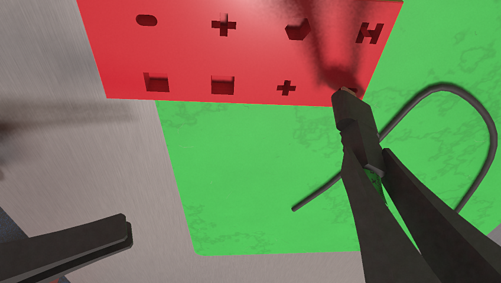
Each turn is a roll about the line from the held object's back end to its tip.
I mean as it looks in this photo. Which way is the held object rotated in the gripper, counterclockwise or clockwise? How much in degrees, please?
Clockwise, 32°

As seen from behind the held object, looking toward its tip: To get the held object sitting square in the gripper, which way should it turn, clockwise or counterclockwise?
Counterclockwise

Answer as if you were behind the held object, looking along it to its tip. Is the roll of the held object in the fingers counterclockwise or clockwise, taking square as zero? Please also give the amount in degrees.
Clockwise, 32°

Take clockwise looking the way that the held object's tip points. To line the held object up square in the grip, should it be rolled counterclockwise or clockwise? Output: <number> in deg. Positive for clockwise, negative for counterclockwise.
-32
